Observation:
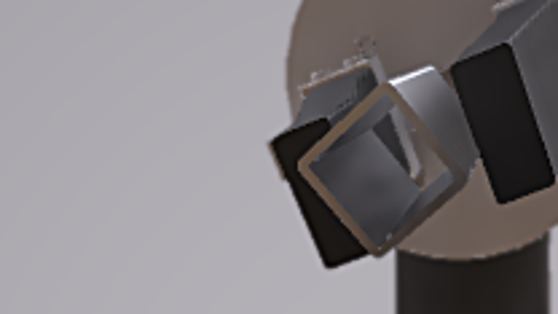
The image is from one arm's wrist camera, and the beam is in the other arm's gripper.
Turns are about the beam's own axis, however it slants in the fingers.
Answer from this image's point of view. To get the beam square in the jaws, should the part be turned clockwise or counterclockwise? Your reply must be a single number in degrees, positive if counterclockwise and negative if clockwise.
-20
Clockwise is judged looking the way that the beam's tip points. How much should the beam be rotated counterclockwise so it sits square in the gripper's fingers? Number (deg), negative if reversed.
20
